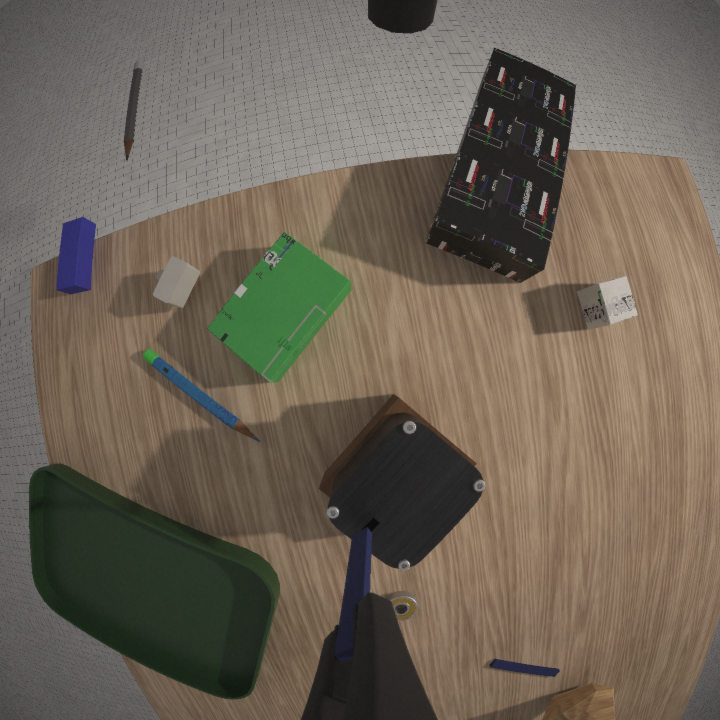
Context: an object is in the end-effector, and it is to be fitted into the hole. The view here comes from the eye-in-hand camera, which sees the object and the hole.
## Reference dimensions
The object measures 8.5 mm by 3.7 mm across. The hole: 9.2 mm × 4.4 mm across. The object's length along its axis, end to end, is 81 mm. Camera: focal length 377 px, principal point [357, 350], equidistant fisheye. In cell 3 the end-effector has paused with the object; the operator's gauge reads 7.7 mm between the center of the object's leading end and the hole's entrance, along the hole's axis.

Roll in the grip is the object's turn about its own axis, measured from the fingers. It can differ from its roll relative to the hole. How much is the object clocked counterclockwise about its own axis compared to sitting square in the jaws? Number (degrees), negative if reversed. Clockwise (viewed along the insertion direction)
-22
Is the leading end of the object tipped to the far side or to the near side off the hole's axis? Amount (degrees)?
1 degree to the near side
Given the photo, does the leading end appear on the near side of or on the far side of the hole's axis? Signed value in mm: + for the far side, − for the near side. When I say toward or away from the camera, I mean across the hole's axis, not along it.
0.6
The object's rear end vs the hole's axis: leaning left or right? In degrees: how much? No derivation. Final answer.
2 degrees left
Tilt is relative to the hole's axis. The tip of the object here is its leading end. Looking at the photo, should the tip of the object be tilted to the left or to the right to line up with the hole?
To the left.
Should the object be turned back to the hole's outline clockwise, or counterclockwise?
counterclockwise
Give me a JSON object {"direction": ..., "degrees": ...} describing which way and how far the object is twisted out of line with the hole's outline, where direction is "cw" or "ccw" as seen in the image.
{"direction": "cw", "degrees": 15}
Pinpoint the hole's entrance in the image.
[370, 526]
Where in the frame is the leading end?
[361, 534]
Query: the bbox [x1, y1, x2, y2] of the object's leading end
[352, 527, 371, 541]
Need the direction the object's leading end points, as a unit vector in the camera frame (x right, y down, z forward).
[0.05, 0.04, 1.00]
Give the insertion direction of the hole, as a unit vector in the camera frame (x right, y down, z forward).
[0.01, 0.06, 1.00]
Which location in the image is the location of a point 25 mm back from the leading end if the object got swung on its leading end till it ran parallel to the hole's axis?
[362, 559]
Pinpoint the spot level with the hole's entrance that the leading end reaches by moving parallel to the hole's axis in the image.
[361, 528]
